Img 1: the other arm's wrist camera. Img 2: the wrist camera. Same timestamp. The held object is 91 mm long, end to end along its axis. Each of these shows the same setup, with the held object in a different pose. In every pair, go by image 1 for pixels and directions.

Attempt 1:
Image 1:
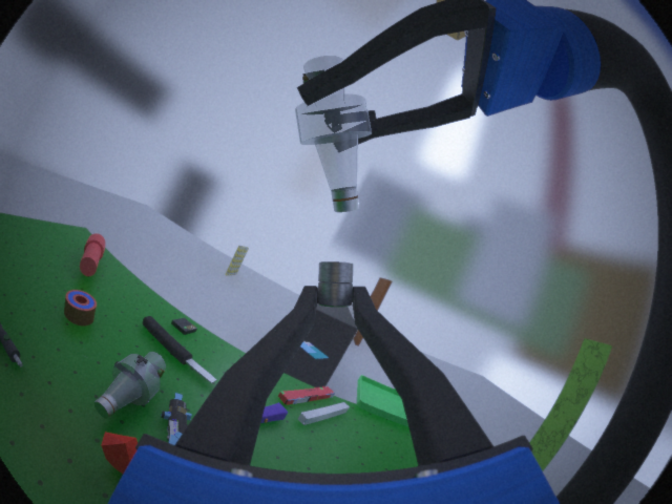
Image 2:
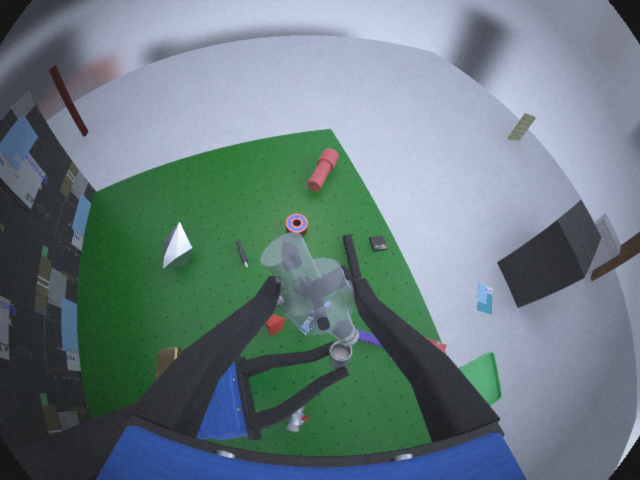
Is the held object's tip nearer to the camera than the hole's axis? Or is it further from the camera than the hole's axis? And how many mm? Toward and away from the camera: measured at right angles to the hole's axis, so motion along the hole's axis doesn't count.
Further, 1.5 mm
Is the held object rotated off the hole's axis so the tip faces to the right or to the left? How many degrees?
Right, 10°
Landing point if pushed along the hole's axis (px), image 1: (344, 263)

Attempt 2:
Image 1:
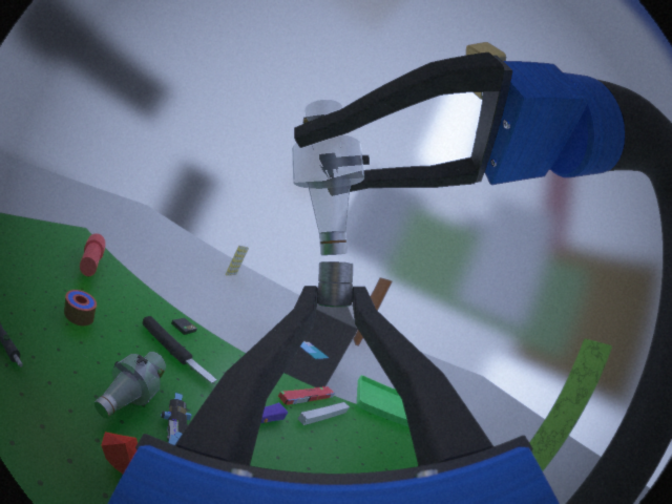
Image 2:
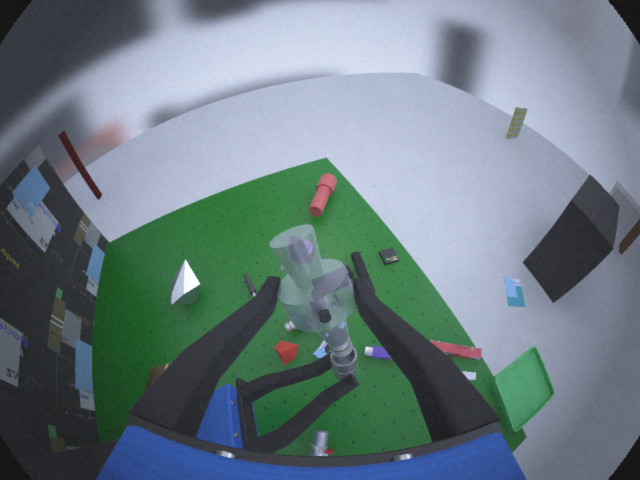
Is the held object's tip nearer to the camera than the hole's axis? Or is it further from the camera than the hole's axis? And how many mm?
Further, 0.6 mm
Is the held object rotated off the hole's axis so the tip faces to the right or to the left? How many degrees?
Right, 7°
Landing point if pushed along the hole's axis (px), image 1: (333, 262)

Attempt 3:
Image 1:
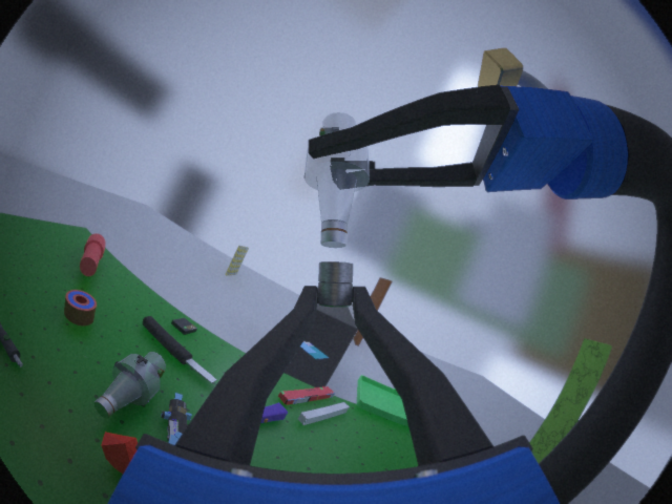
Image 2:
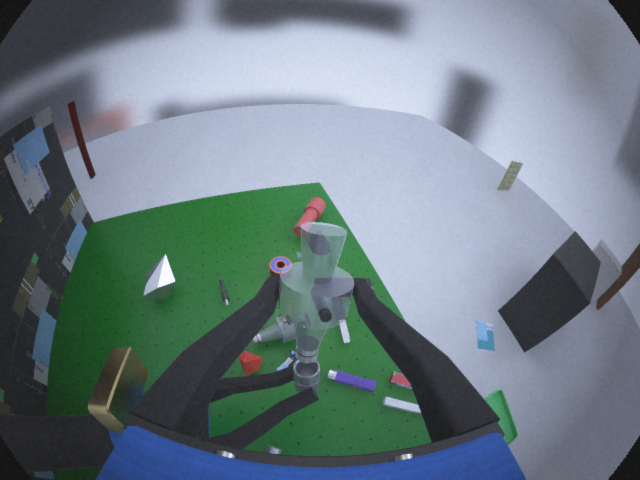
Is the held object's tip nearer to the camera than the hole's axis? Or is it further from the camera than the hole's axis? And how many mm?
Further, 0.6 mm
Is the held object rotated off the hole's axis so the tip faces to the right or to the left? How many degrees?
0°
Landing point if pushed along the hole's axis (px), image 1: (332, 262)
